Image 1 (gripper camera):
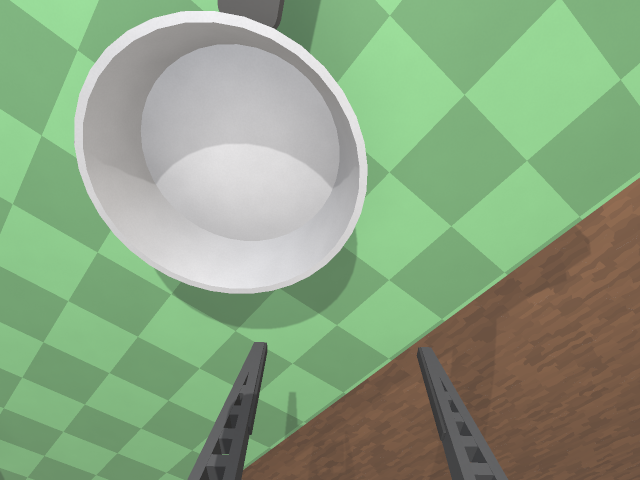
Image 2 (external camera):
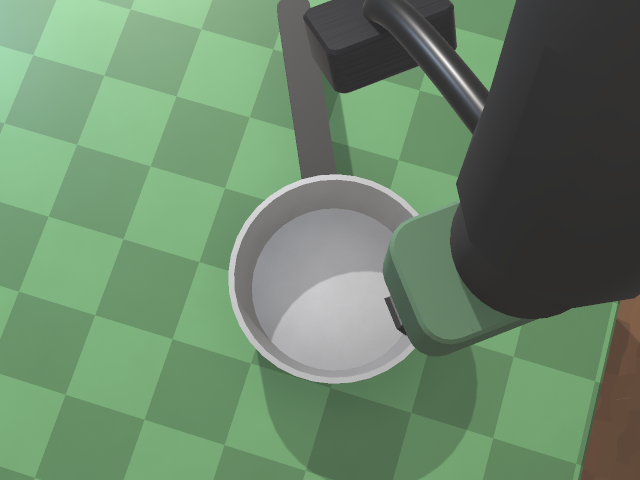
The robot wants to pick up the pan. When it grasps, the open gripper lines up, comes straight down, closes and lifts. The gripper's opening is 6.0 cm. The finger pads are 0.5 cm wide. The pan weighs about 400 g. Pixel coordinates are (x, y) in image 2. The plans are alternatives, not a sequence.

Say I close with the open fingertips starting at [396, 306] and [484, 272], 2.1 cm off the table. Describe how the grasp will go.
It swings in the fingers, since they grip too far from its center of mass.

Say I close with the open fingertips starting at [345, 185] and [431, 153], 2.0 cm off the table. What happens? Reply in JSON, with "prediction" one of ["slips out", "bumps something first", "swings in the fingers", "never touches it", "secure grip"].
{"prediction": "bumps something first"}
